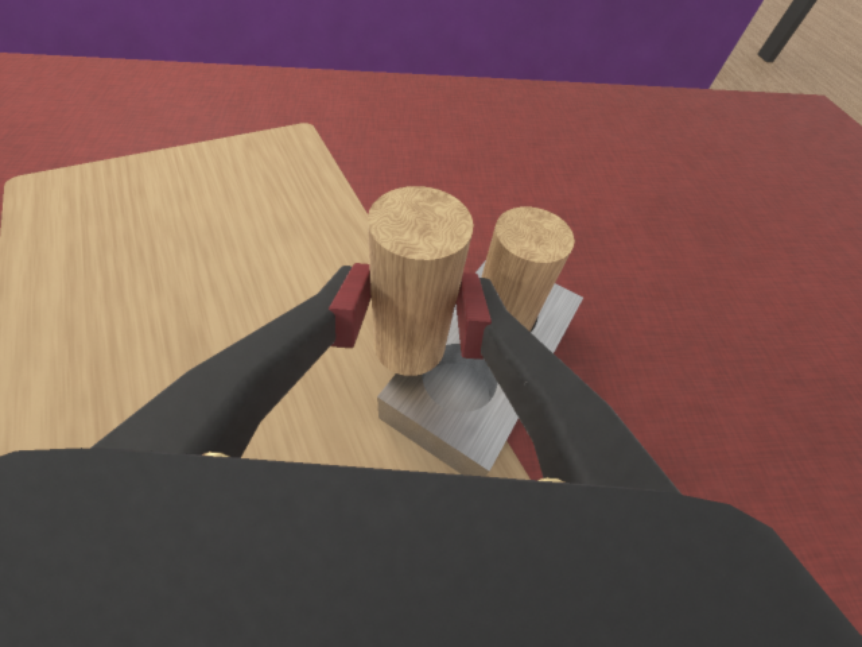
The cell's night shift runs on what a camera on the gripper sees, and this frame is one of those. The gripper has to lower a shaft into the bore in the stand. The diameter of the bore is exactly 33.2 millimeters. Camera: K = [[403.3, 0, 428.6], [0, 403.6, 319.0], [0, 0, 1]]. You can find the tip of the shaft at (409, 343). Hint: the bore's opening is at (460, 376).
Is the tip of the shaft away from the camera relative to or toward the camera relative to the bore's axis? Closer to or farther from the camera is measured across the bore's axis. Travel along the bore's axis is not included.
Away
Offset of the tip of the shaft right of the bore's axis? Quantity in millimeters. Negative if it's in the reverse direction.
-24.0
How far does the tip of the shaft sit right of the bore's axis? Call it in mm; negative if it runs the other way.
-24.0
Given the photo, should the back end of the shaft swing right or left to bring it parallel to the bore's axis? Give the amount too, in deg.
Left, 1°
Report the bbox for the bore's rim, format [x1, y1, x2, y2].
[422, 343, 497, 412]
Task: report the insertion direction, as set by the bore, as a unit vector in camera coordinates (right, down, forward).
[-0.08, 0.57, 0.82]
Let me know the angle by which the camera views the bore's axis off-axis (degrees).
28°
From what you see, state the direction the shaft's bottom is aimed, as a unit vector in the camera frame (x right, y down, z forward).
[-0.09, 0.56, 0.82]
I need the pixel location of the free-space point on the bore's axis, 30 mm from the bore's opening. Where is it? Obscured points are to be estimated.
(471, 339)
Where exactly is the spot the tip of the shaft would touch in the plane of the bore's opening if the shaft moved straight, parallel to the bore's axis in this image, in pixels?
(409, 352)
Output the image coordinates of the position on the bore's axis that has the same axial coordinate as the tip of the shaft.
(462, 367)
